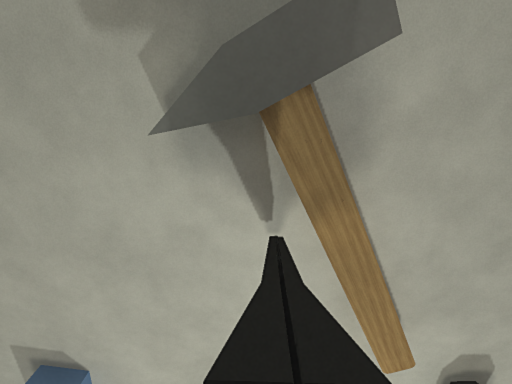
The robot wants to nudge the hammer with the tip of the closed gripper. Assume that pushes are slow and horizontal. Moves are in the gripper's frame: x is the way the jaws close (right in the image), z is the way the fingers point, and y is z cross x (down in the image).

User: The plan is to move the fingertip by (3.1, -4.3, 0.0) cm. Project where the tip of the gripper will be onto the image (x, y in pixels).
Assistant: (336, 180)

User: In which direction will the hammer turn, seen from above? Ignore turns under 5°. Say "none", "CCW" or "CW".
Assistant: CCW

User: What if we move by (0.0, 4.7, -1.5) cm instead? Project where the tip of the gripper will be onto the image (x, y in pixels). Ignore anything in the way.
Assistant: (274, 323)
